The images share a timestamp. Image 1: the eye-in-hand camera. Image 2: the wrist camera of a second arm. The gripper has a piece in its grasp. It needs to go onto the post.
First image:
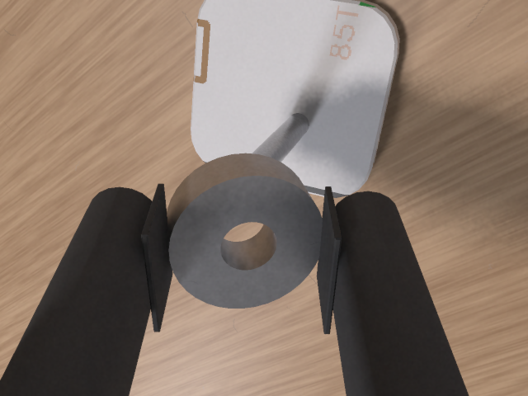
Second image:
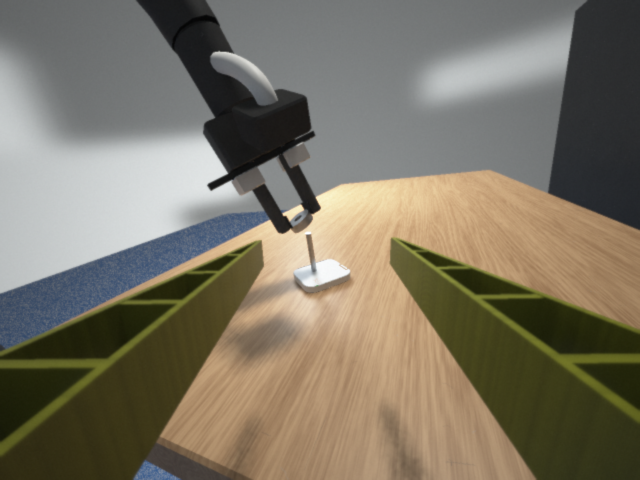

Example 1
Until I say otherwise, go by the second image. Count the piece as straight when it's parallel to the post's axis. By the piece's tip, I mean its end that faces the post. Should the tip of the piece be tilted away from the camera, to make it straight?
No

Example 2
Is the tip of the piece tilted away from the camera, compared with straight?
Yes

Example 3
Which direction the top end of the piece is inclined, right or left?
It is inclined to the left.

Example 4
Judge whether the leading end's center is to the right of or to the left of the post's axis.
Left

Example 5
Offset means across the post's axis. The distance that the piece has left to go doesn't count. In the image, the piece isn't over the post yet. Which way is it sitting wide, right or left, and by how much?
Left, 4 mm

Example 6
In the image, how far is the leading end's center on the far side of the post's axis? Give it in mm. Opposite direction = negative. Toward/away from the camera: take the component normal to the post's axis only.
2

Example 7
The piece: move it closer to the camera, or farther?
Closer
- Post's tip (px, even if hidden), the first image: (243, 182)
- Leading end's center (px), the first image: (239, 219)
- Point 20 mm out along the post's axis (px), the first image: (202, 227)
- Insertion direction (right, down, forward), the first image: [0.29, -0.39, 0.87]
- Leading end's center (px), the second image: (303, 224)
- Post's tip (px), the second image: (308, 233)
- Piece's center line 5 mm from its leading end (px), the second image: (300, 221)
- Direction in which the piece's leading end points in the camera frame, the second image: [0.58, 0.69, 0.43]
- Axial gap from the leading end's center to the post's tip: 10 mm
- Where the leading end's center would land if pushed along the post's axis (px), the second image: (304, 233)
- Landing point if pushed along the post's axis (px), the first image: (256, 198)
